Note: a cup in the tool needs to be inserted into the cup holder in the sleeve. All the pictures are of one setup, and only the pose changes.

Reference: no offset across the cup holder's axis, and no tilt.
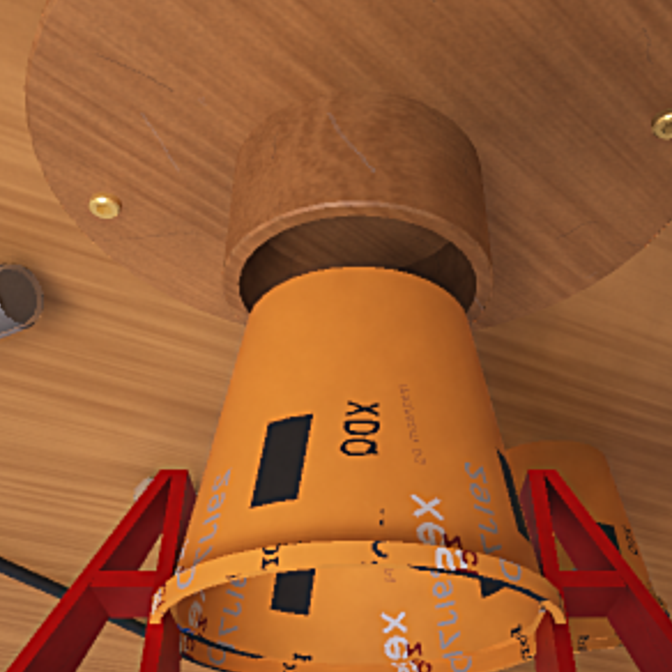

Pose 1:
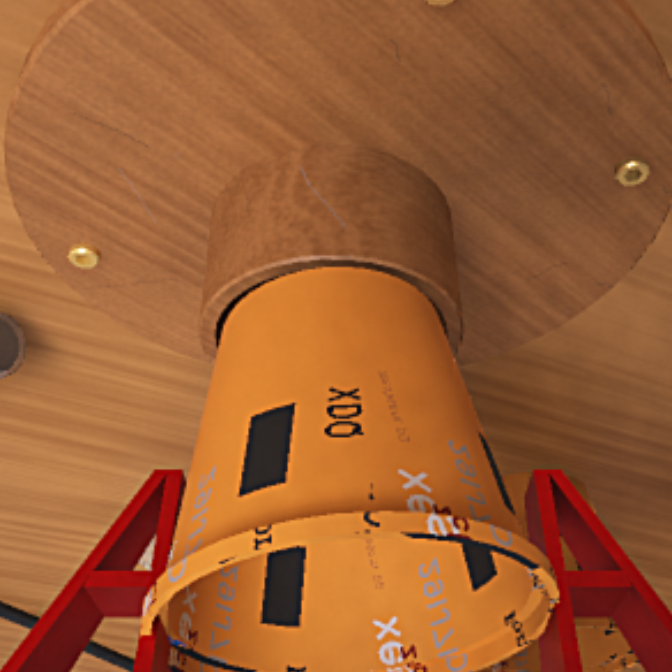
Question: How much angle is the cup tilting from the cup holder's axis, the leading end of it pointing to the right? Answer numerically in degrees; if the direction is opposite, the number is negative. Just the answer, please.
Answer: -3
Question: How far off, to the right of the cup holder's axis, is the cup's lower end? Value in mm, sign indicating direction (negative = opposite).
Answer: 0
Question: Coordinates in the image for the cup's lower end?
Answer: [331, 339]
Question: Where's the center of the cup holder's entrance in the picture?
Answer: [331, 339]
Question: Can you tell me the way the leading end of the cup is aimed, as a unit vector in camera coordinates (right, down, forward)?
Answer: [-0.08, -0.71, 0.70]

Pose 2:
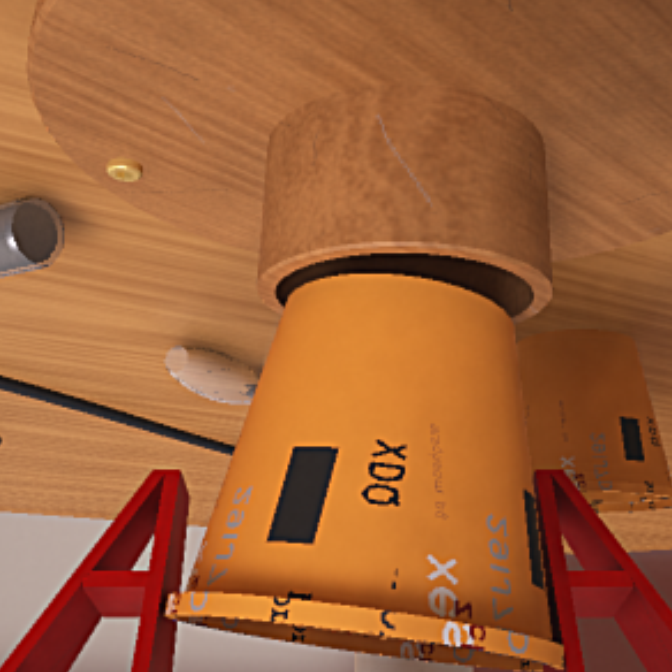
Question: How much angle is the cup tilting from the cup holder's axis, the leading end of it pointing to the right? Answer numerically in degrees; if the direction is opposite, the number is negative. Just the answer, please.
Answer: 5
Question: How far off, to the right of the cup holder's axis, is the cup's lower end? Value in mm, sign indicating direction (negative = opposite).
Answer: -1
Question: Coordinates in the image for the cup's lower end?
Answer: [398, 321]
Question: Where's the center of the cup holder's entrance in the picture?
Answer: [403, 299]
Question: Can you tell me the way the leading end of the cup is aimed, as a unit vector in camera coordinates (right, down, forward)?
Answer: [0.12, -0.88, 0.46]

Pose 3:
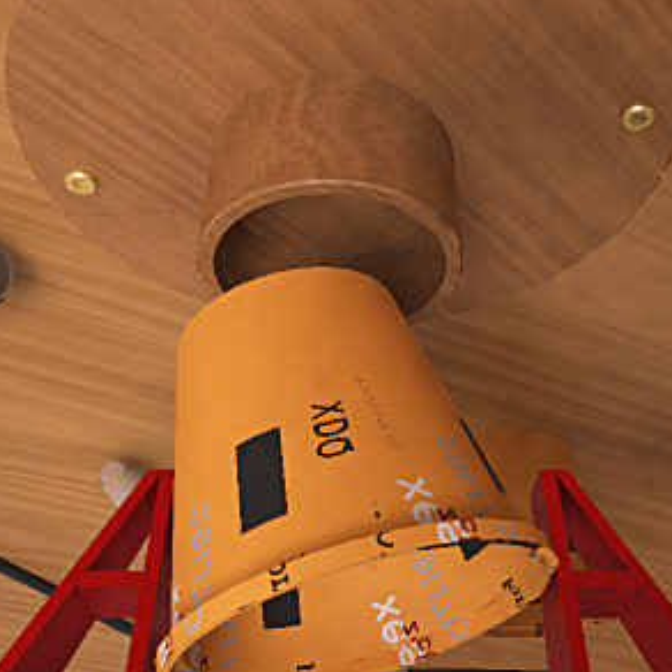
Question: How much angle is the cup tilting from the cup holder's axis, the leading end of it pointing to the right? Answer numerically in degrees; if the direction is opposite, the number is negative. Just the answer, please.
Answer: -15
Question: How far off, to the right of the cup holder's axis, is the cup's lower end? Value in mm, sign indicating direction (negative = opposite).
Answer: -5
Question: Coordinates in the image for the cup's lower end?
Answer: [288, 336]
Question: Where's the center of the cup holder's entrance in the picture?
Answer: [330, 270]
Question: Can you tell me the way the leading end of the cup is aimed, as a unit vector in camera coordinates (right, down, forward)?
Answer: [-0.26, -0.75, 0.61]

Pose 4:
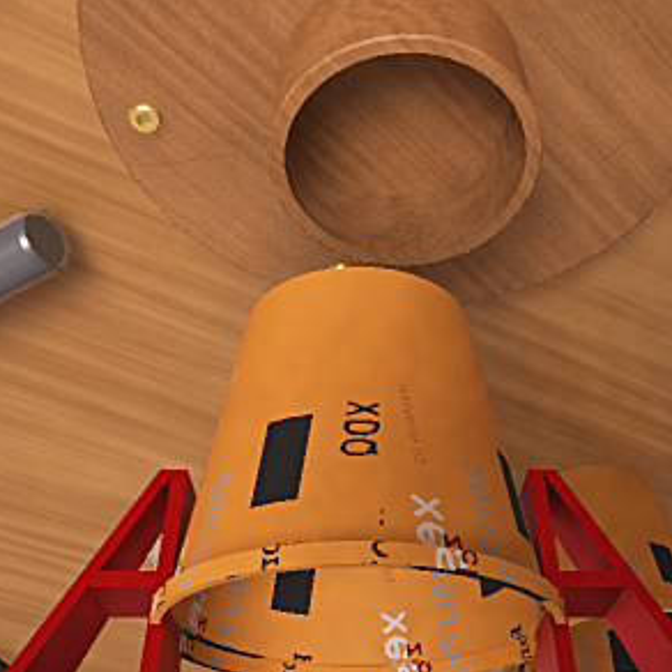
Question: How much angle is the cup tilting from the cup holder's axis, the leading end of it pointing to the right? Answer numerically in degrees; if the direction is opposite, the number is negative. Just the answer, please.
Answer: 1
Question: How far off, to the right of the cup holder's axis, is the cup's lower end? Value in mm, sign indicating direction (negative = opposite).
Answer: -7
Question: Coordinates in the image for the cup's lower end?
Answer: [357, 332]
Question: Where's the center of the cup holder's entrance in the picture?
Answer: [405, 161]
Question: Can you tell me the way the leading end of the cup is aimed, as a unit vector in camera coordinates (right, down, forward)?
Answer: [0.00, -0.77, 0.64]

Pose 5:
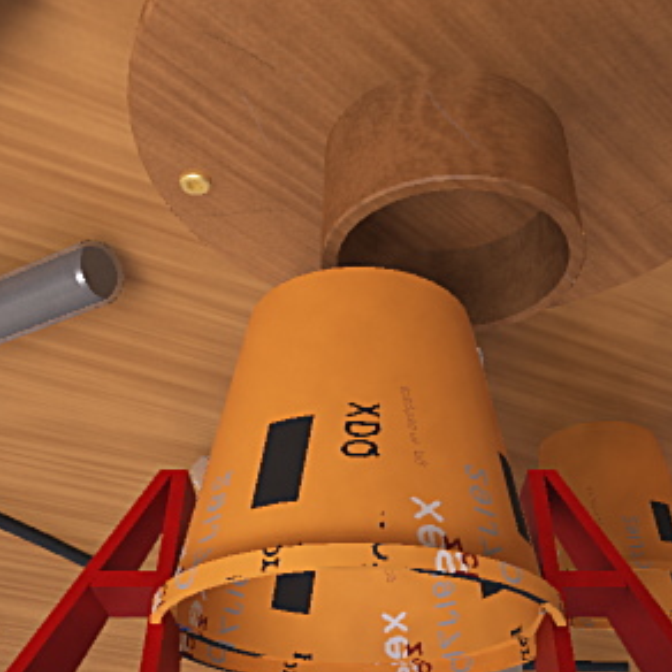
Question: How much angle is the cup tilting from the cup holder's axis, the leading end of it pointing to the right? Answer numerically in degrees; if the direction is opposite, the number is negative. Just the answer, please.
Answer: 0
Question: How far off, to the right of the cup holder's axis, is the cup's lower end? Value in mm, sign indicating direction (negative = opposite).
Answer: -13
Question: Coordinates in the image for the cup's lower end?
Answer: [359, 332]
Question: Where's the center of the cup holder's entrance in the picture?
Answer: [452, 265]
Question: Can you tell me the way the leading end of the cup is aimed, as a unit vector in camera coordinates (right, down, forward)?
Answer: [0.01, -0.77, 0.64]

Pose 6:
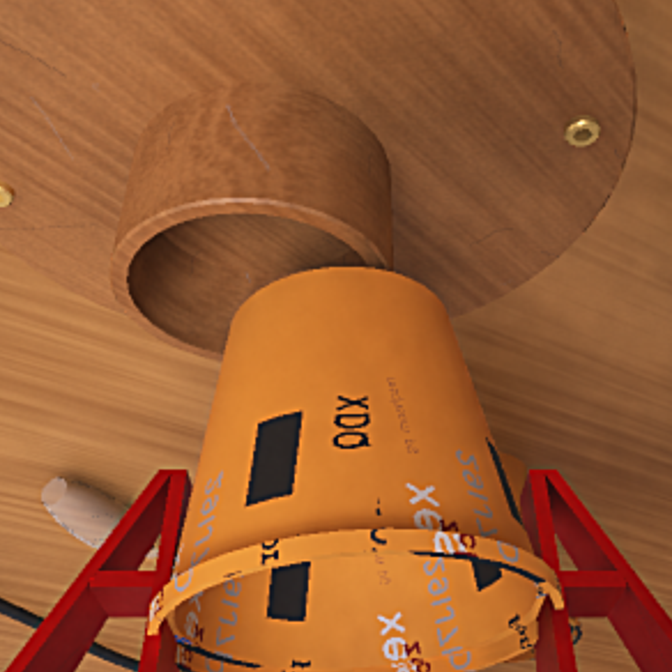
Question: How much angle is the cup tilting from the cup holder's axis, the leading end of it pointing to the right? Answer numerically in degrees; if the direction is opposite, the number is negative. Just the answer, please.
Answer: -3
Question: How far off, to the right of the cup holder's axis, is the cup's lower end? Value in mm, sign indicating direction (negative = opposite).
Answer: 12
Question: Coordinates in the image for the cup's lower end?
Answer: [340, 335]
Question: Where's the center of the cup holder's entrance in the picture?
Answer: [252, 292]
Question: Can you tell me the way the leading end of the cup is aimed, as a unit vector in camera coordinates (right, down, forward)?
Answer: [-0.06, -0.74, 0.67]
